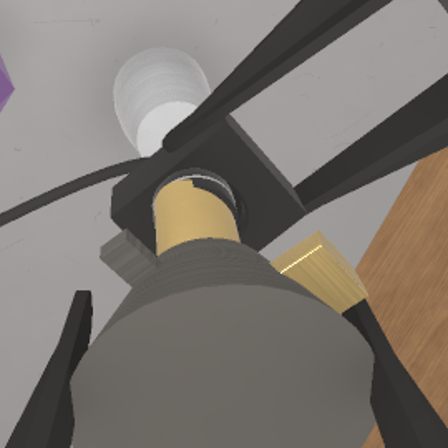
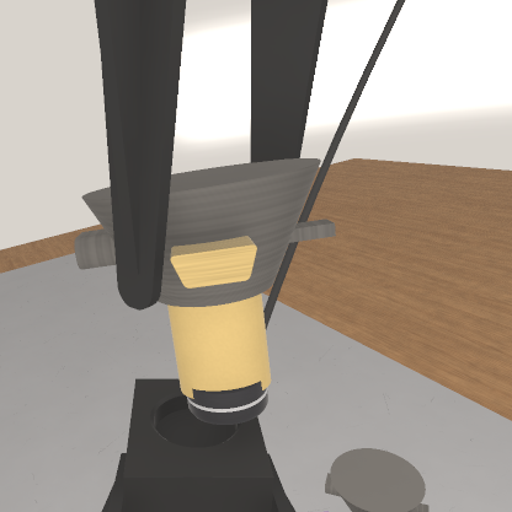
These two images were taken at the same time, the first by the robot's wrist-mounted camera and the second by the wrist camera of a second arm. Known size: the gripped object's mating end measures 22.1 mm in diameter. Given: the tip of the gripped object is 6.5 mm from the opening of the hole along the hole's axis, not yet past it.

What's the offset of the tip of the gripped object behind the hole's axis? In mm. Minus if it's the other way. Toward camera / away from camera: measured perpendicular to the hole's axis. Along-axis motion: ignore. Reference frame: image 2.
-2.0
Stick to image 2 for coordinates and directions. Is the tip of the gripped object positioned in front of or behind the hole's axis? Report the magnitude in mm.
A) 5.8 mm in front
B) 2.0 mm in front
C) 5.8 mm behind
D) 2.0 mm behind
B
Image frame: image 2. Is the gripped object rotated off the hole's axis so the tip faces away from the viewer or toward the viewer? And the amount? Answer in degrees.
5 degrees toward
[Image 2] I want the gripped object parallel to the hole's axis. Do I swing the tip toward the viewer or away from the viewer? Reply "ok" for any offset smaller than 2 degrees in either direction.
Away
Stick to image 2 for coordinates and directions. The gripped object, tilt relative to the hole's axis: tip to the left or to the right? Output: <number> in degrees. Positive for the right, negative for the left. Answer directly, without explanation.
+8
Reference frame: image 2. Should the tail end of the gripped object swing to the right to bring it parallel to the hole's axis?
Yes
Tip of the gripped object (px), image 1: (192, 201)
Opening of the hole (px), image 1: (203, 219)
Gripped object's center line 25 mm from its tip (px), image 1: (202, 265)
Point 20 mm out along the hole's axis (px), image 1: (211, 257)
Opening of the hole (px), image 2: (195, 416)
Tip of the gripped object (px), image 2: (228, 403)
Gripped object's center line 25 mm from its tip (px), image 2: (216, 319)
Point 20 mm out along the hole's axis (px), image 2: (195, 355)
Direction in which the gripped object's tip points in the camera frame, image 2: [0.16, 0.96, 0.23]
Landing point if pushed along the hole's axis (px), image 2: (227, 422)
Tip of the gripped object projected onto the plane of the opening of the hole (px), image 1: (190, 191)
